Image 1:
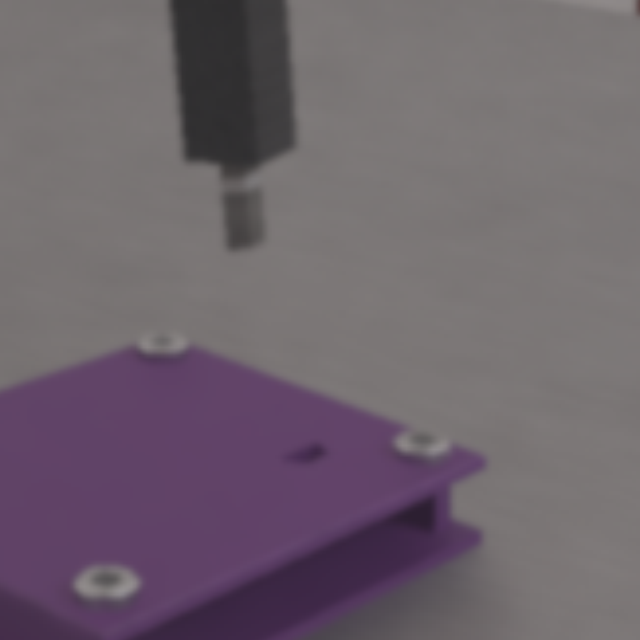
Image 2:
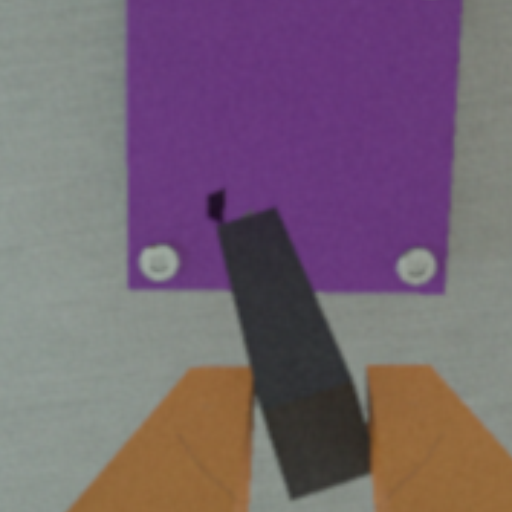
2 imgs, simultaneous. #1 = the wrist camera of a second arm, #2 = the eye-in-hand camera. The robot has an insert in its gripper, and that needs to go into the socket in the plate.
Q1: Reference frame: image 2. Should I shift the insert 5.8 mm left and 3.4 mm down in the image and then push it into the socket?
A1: No. Swing the insert's back end 6° left, pivoting on its tip. Roll it 18° clockwise, as seen from its back end. Then make that move, and push it straight in.
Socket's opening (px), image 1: (307, 454)
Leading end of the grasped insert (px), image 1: (248, 245)
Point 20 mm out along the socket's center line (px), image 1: (308, 291)
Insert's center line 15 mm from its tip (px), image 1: (237, 108)
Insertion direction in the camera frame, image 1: [-0.07, 0.88, 0.47]
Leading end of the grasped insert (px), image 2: (249, 227)
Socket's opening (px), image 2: (215, 206)
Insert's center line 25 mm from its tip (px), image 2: (267, 281)
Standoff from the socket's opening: 24.7 mm
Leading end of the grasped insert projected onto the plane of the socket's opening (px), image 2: (250, 186)
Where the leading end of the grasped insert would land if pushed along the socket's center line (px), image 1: (250, 449)
